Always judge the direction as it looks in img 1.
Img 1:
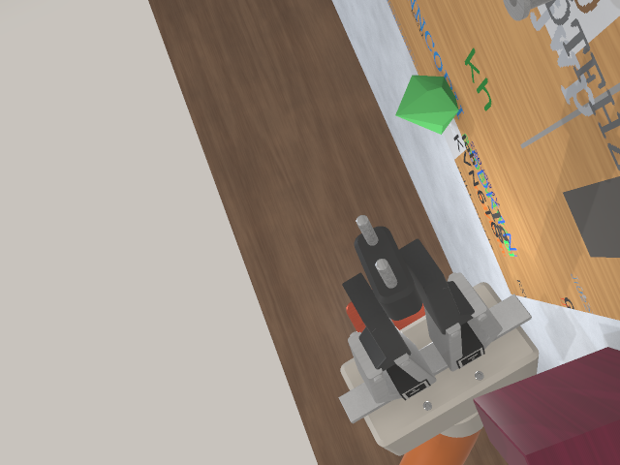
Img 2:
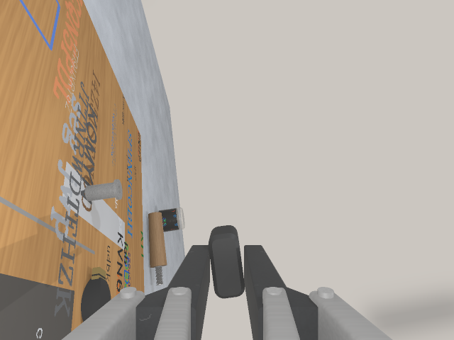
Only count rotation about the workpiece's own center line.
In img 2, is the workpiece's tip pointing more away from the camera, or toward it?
away
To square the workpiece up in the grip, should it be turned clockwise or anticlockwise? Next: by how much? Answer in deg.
anticlockwise, 7°
